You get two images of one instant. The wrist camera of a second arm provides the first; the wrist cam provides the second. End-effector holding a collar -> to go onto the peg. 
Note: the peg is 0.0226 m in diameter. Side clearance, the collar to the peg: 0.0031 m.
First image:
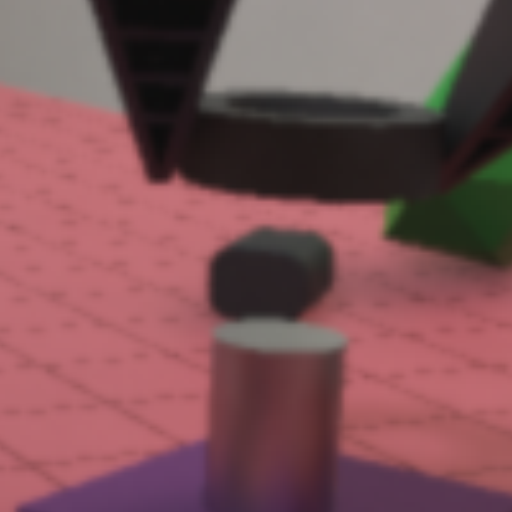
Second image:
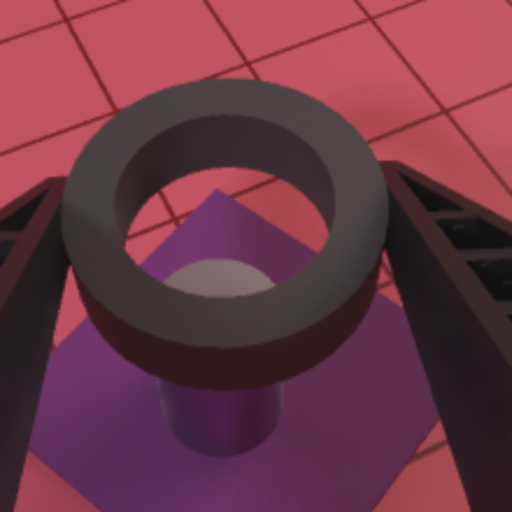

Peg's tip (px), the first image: (279, 335)
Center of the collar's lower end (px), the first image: (308, 181)
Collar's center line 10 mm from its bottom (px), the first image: (311, 119)
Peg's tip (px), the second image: (217, 317)
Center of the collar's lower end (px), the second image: (227, 250)
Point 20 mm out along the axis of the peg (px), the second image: (212, 249)
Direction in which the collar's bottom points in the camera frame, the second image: [0.03, 0.60, 0.80]
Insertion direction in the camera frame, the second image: [0.02, 0.61, 0.79]
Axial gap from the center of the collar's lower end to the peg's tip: 26.5 mm
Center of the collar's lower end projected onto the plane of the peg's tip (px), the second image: (231, 342)
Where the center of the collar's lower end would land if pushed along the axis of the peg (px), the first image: (297, 342)

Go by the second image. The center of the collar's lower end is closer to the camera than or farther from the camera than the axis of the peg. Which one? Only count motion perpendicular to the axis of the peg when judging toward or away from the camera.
Closer

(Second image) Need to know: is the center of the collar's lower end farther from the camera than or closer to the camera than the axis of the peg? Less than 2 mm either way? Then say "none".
Closer

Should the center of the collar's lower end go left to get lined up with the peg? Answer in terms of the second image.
Yes

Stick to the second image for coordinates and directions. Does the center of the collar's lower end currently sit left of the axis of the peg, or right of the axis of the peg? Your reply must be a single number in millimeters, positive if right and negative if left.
2.1

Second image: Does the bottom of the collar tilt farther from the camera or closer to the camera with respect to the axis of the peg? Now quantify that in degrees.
Farther, 1°

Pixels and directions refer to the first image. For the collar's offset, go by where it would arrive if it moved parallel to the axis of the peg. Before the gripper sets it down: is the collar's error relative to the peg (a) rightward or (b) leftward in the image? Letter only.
a

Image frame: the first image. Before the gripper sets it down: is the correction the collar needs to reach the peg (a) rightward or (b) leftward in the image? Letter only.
b

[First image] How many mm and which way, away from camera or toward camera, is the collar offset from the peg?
4.1 mm toward the camera.

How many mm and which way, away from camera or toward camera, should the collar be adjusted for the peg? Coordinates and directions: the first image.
4.1 mm away from the camera.
